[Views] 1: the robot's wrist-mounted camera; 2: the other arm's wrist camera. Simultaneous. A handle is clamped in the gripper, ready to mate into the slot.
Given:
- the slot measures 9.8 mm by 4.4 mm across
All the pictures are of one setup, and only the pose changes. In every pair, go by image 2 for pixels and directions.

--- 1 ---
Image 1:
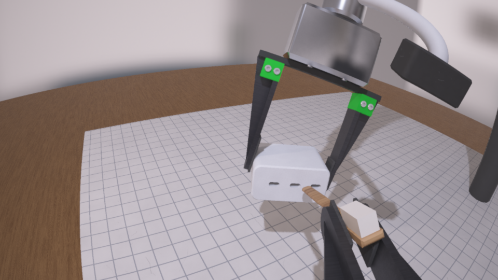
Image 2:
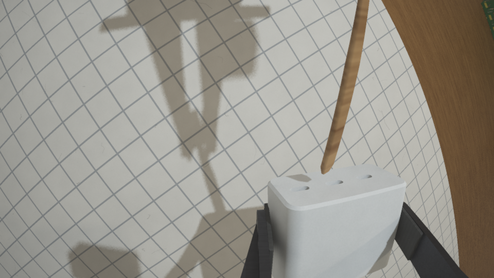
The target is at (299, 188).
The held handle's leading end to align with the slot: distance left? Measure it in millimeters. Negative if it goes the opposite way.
11.6

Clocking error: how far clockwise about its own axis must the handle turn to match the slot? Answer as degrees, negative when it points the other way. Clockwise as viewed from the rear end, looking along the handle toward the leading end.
23

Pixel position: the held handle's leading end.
(325, 171)

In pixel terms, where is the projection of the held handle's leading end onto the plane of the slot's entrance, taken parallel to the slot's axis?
(324, 187)

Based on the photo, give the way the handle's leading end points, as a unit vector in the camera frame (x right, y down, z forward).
[-0.05, 0.83, 0.56]

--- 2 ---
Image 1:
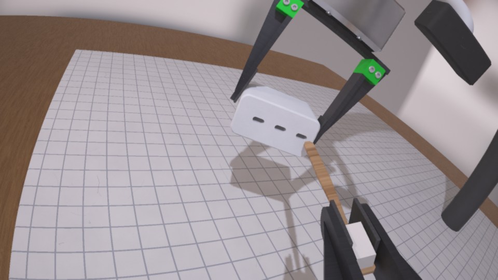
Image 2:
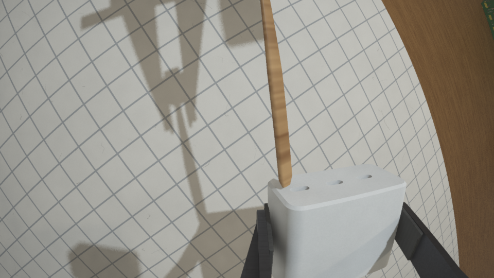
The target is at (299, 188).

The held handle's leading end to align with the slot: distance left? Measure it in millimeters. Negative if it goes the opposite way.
-6.4

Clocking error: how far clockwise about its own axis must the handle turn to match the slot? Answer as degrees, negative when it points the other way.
30

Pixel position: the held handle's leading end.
(286, 185)

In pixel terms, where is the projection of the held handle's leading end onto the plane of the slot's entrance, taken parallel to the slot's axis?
(286, 189)

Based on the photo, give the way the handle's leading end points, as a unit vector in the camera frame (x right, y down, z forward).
[0.13, 0.96, 0.23]

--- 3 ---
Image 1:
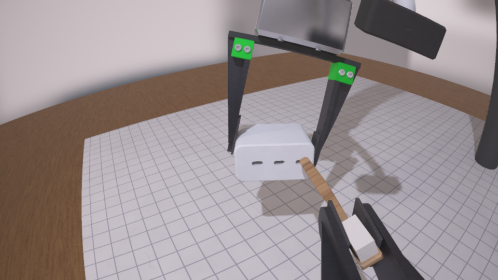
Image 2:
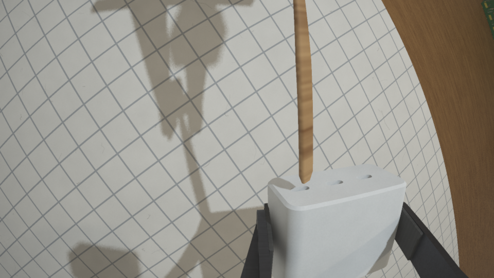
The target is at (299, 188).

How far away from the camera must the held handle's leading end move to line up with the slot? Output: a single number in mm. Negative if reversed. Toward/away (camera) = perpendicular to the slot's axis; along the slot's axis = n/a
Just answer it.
5.7

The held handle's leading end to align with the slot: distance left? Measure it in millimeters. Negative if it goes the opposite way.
2.7

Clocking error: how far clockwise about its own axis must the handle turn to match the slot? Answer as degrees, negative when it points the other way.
28

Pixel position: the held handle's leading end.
(305, 181)

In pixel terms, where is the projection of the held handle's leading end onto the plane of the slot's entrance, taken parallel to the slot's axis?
(305, 194)

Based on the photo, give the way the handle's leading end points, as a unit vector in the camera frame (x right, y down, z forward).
[0.08, 0.94, 0.33]

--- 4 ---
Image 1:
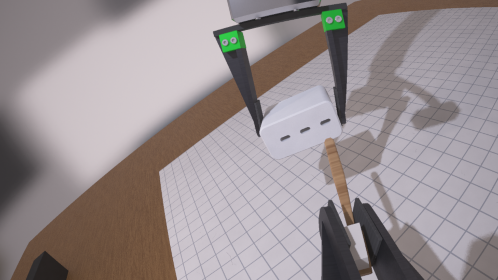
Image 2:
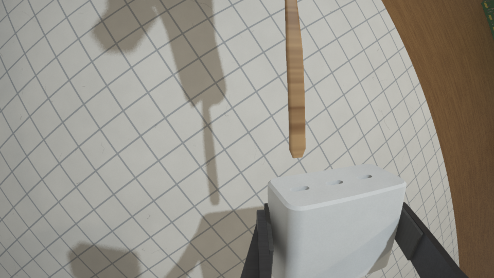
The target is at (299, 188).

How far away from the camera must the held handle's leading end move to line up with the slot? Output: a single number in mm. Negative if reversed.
-10.1

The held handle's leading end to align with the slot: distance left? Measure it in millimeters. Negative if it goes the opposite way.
-1.6

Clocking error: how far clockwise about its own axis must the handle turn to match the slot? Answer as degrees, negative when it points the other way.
-5

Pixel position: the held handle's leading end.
(297, 157)

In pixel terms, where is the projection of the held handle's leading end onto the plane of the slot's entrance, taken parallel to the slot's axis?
(296, 180)

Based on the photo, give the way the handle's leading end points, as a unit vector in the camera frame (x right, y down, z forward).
[0.05, 0.98, 0.18]
